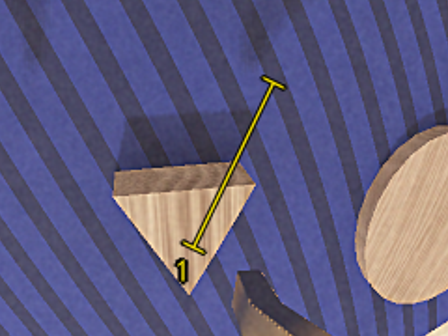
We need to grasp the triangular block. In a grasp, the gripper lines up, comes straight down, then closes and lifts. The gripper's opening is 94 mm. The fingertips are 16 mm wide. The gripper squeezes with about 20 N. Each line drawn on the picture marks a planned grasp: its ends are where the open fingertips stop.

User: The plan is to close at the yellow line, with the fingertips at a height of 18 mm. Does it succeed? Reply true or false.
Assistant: false
